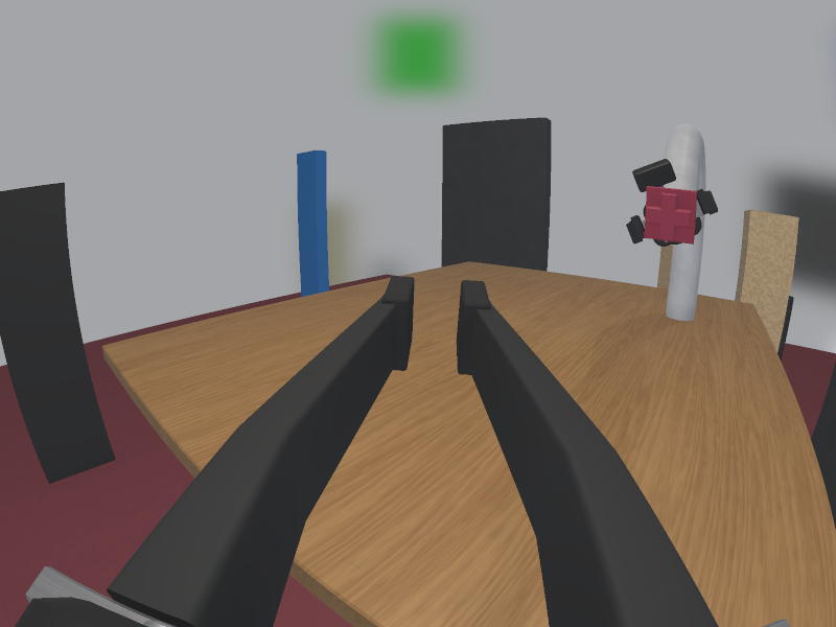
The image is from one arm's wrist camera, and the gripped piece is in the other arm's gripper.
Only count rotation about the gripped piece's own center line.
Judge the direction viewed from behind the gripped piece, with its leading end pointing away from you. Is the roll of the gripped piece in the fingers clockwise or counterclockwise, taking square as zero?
counterclockwise
